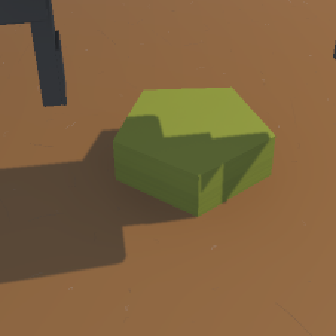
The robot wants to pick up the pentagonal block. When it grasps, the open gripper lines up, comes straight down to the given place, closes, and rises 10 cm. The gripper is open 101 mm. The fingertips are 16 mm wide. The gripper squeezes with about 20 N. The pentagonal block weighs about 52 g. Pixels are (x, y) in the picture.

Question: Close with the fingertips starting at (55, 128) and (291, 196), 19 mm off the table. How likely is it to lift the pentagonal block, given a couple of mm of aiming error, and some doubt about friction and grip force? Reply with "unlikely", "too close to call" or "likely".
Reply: too close to call
